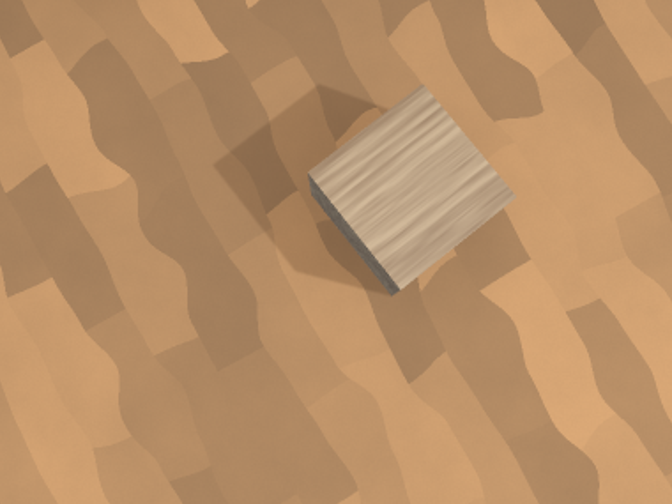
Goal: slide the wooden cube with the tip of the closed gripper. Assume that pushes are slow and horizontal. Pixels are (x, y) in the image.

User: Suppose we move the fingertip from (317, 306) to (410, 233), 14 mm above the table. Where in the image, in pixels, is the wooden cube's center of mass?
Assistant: (406, 195)

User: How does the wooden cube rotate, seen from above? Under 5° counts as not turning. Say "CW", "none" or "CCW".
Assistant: CCW
